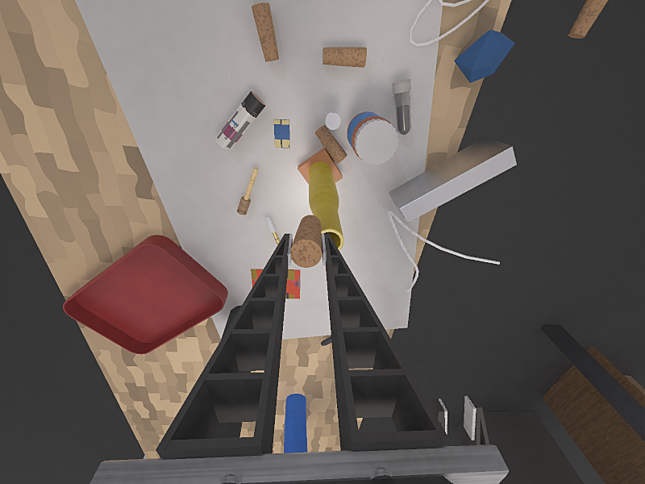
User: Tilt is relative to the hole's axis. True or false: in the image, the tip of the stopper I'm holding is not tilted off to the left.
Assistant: True
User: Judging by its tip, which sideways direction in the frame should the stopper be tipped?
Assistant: Left
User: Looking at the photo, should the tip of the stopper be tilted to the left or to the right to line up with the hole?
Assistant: To the left.
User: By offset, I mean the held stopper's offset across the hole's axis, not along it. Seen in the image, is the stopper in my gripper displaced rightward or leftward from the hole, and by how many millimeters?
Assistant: Leftward, 13 mm
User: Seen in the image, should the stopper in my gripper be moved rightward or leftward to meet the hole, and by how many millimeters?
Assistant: Rightward, 13 mm
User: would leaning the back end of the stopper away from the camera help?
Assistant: yes
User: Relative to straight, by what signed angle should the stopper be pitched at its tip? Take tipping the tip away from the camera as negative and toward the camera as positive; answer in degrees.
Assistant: +7°
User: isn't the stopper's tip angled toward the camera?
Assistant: no
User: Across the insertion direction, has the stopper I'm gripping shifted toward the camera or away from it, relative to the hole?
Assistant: It has shifted toward the camera.
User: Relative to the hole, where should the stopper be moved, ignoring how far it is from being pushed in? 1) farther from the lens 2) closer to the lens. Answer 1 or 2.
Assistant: 1
